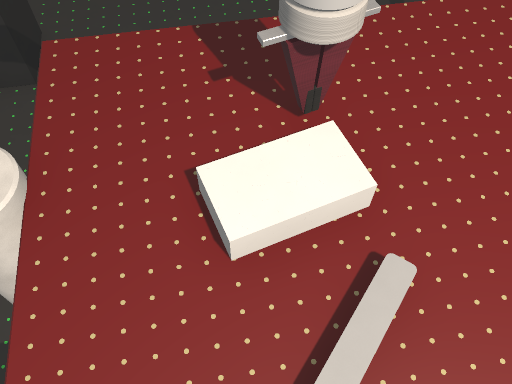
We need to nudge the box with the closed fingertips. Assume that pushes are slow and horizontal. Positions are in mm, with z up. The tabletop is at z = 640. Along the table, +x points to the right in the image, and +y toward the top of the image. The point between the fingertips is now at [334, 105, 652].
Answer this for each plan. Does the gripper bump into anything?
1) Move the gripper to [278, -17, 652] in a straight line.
Yes.
